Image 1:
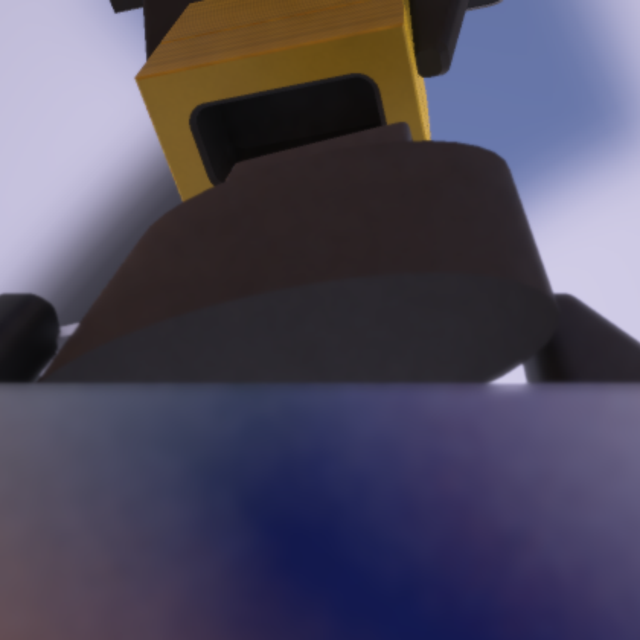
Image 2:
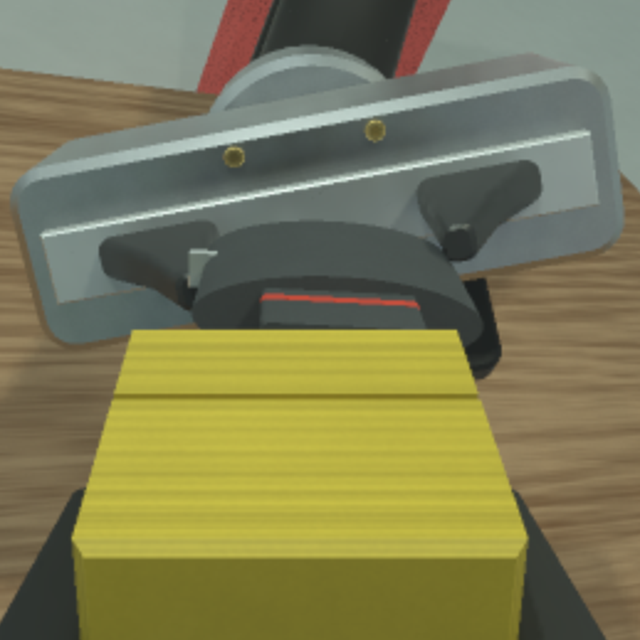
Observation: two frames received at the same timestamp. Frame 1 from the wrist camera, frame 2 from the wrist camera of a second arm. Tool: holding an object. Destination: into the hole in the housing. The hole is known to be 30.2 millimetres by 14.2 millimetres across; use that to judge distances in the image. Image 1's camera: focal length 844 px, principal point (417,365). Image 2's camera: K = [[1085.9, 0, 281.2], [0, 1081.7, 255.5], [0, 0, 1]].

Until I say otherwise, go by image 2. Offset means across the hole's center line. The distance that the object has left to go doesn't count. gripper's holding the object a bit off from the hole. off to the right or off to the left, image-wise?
to the right
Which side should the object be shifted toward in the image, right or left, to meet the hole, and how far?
Left, 8 mm
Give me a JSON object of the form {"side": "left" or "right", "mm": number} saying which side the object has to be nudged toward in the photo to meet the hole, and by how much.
{"side": "left", "mm": 8}
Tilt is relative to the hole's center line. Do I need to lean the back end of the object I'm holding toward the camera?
Yes.
